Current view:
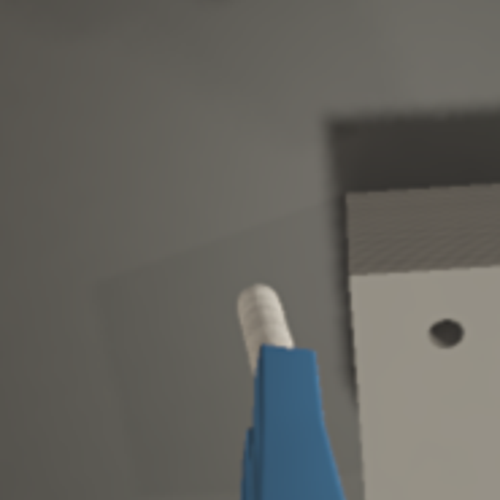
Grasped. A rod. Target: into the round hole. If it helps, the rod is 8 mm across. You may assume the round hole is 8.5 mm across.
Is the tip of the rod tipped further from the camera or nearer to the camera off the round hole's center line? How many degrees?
Further, 11 deg
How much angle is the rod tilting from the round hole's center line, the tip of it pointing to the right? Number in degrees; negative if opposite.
-10
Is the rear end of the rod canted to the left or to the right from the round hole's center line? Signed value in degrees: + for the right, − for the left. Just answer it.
10
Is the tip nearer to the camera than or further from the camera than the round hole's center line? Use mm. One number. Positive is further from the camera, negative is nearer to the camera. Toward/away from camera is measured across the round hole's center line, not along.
-33.5
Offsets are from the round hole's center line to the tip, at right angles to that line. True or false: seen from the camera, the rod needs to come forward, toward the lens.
False
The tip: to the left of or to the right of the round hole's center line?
Left
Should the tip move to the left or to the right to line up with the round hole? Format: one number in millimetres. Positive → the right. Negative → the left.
39.6
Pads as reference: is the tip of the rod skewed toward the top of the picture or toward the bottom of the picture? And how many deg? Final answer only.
Up, 1 deg
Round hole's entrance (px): (446, 334)
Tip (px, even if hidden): (257, 303)
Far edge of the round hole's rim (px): (446, 348)
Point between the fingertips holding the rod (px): (278, 408)
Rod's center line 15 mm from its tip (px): (266, 336)
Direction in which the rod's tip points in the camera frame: [-0.12, -0.36, 0.93]
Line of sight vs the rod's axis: 25 deg
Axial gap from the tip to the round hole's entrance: 31.6 mm
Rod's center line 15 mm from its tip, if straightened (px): (254, 350)
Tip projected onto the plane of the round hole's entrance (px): (263, 219)
